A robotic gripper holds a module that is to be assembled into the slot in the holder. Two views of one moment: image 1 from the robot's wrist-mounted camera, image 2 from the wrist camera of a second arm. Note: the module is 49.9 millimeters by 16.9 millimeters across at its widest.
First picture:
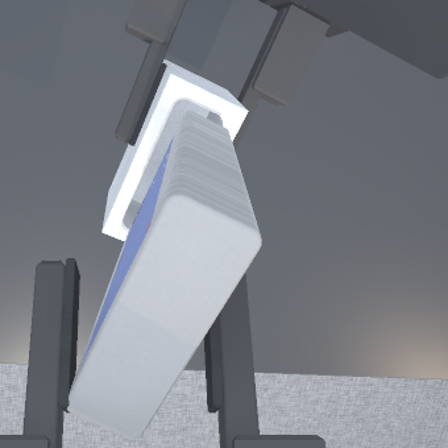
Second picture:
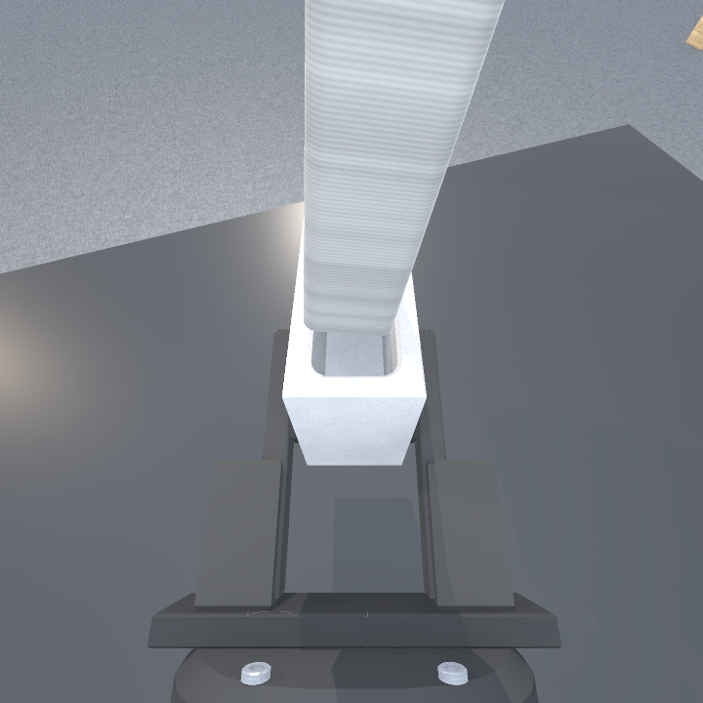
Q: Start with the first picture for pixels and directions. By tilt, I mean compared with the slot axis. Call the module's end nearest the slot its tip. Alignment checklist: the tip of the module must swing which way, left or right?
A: left

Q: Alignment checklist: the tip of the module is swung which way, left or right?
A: right

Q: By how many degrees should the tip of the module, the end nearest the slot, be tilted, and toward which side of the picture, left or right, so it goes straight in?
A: 5° to the left

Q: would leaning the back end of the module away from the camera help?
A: yes

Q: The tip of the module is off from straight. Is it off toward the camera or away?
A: away

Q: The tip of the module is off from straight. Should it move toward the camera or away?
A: toward

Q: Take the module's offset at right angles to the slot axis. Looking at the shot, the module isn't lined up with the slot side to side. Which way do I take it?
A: Left

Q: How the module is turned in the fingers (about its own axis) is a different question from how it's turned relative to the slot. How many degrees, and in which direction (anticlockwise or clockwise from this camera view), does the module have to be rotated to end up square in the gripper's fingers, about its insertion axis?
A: 25°, anticlockwise

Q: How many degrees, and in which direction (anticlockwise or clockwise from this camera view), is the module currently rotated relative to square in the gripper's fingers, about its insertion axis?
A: 25°, clockwise

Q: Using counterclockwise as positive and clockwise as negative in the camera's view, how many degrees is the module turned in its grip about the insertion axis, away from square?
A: -25°
